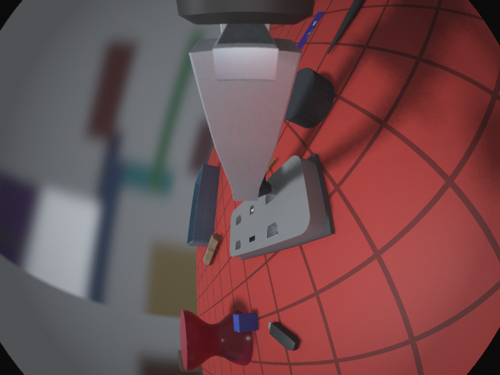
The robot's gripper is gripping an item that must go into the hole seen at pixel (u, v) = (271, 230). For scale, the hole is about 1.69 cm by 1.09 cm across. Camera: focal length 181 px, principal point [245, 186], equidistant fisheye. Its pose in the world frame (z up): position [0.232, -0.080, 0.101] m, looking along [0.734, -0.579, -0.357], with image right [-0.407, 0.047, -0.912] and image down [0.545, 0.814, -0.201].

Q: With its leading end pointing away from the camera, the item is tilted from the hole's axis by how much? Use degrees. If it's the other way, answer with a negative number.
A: 18
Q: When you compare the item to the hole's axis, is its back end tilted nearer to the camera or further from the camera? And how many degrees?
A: 18 degrees nearer
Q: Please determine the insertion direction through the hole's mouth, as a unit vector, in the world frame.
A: [0.00, 0.00, -1.00]
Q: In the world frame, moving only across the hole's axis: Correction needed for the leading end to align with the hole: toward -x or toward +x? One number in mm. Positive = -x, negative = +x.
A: -4.0
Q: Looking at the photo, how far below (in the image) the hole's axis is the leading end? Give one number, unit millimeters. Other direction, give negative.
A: -33.6
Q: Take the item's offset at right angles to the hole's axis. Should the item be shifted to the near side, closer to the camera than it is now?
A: Yes
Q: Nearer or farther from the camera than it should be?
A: farther
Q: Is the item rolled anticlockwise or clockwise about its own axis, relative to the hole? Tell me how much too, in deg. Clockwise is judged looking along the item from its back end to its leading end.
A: 1 degree anticlockwise
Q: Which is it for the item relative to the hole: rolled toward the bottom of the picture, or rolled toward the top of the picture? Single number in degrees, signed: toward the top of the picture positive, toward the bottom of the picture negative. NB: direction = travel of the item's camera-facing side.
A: 1
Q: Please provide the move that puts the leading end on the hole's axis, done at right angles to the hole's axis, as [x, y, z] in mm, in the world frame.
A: [4.0, 37.0, 0.0]
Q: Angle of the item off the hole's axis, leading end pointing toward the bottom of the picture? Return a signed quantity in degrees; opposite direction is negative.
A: 11
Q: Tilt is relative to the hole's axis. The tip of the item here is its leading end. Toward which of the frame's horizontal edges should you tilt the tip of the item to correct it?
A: Toward the top edge
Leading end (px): [264, 190]
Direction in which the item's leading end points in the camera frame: [0.71, 0.38, 0.59]
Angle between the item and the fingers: 46 degrees
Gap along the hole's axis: 5.2 mm
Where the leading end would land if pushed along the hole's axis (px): [269, 191]
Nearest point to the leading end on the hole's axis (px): [266, 229]
